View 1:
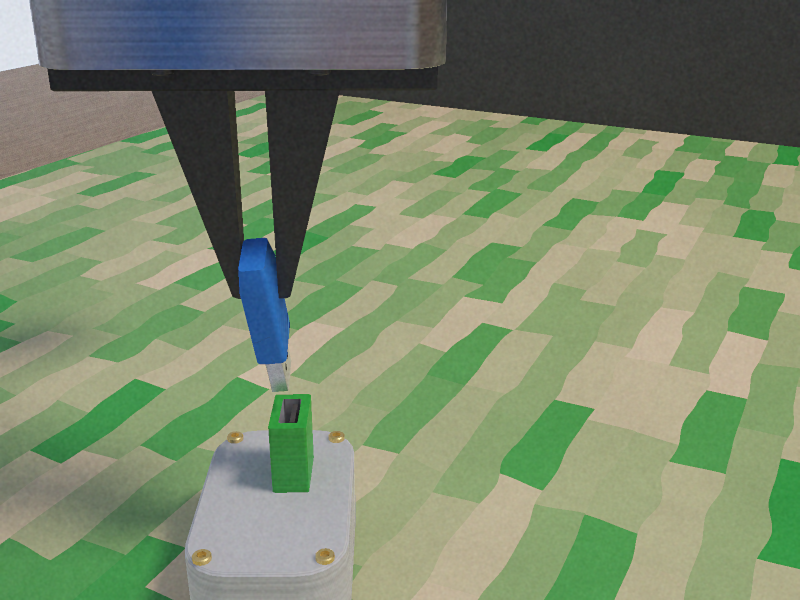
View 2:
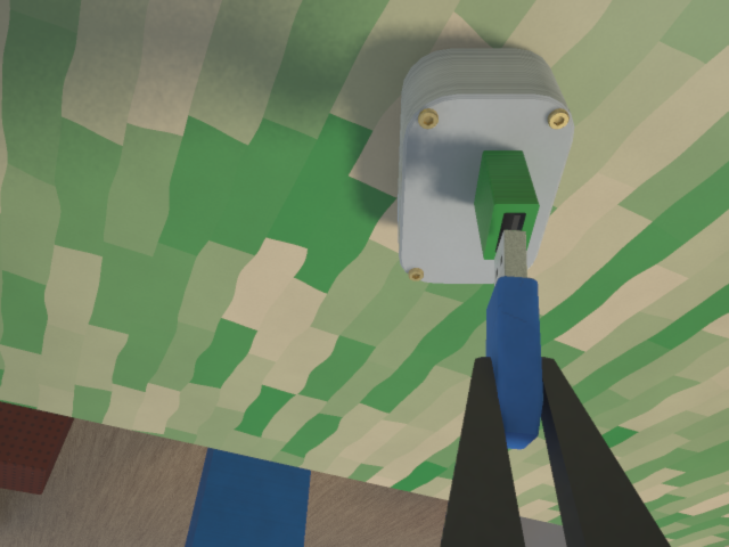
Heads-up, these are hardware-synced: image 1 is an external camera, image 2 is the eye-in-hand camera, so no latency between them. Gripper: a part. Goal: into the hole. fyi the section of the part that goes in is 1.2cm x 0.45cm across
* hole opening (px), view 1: (290, 410)
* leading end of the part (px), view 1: (281, 376)
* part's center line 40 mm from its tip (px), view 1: (254, 259)
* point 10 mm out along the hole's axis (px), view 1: (288, 378)
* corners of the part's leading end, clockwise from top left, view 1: (275, 362), (291, 360), (288, 391), (272, 392)
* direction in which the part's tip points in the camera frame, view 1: [0.09, 0.77, 0.63]
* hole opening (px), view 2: (510, 233)
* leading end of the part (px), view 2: (509, 245)
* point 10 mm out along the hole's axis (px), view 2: (517, 264)
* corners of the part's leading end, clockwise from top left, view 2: (503, 228), (526, 230), (514, 259), (494, 258)
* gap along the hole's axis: 8.3 mm
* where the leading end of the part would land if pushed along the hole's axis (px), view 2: (503, 219)
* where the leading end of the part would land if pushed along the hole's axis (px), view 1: (283, 402)

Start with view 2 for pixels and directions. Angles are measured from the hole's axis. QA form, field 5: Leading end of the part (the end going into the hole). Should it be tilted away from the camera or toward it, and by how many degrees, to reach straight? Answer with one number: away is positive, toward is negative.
12°

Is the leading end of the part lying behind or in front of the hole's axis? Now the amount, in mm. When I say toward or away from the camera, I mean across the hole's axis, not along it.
in front, 4.7 mm

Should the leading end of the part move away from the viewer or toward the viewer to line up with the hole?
away

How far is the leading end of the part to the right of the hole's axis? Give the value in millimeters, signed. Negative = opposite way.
-0.7

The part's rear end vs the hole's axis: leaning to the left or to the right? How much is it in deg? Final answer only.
left, 10°

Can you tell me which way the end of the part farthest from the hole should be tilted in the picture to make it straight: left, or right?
Right

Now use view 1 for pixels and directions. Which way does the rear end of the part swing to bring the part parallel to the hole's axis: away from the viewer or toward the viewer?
away

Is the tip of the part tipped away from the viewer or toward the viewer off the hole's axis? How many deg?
away, 14°

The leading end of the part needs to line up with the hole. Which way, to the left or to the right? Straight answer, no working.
right

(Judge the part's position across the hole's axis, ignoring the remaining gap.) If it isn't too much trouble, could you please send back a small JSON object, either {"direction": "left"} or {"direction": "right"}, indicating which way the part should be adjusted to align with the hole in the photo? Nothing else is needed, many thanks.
{"direction": "right"}
